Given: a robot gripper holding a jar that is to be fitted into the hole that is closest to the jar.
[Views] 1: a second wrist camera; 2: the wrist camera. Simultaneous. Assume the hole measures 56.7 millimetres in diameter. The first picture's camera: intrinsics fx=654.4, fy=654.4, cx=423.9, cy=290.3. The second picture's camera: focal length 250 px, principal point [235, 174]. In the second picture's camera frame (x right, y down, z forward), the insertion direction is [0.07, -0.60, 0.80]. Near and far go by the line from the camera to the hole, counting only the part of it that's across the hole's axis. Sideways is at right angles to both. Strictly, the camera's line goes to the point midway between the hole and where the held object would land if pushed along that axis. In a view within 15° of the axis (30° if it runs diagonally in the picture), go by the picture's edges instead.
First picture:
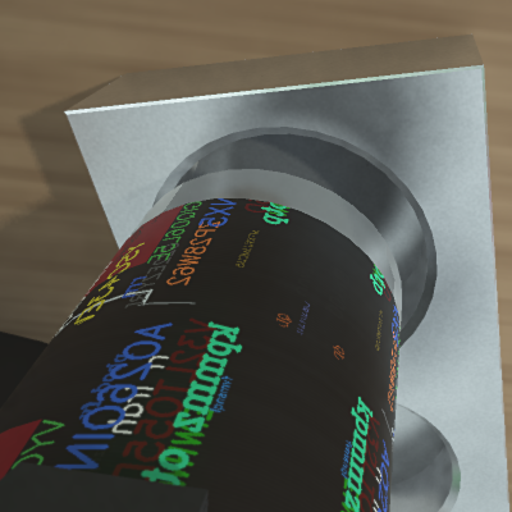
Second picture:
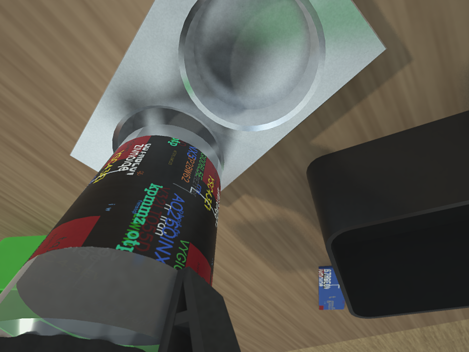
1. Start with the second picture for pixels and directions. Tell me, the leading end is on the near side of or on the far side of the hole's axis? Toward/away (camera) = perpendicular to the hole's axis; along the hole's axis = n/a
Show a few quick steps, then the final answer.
The second picture: leading end at [171, 170], hole at [168, 159]
The first picture: leading end at [270, 287], hole at [293, 268]
Let g be the gap along the axis, d the offset away from the second picture's camera, and s the offset to the right in the second picture
s ≈ 3.6 mm
In the second picture it looks 4.7 mm out along the axis: 0.62 g + 0.79 d - 0.02 s = 4.7
In the first picture it looks 5.2 mm out along the axis: 0.52 g - 0.65 d + 0.55 s = 5.2
Solving: g = 6.9 mm, d = 0.6 mm
So: Far side
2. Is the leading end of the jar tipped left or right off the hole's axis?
Left
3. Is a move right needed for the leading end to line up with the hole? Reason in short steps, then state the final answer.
Leading end at [171, 170], hole at [168, 159]
Gap along the axis ≈ 6.9 mm
Pushed straight in, it lands at [174, 162]
Its miss has a component of 6.9 px right
Scale that way ≈ 1.89 px/mm
Offset = 6.9 / 1.89 = 3.7 mm
So: No
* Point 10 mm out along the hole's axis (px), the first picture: [285, 292]
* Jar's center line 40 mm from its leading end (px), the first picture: [217, 436]
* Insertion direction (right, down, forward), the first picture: [-0.01, -0.52, 0.85]
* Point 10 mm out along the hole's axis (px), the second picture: [163, 170]
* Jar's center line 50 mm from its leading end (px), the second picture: [141, 247]
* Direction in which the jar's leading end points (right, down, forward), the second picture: [0.01, -0.57, 0.82]
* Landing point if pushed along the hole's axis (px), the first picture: [276, 270]
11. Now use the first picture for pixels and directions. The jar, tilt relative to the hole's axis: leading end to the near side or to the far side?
Near side
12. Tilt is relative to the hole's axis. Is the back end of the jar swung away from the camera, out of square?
Yes
